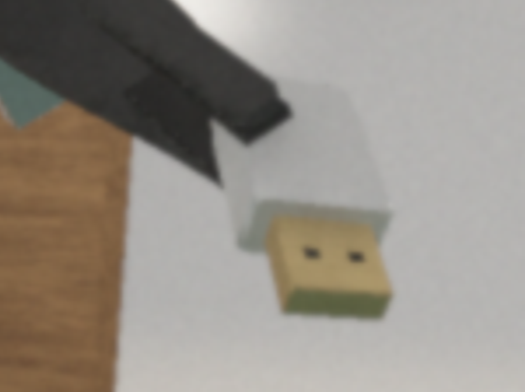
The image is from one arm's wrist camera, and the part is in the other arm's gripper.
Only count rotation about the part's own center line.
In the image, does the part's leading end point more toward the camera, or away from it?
Toward

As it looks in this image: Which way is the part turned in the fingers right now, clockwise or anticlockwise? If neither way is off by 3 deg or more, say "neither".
Clockwise

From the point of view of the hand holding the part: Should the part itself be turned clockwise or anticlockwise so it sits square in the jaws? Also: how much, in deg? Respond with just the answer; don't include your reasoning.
Clockwise, 32.0 deg

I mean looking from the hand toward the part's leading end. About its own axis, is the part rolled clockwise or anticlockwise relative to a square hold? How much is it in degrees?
Anticlockwise, 32.0 deg

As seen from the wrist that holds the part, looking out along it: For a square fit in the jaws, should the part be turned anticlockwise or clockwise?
Clockwise
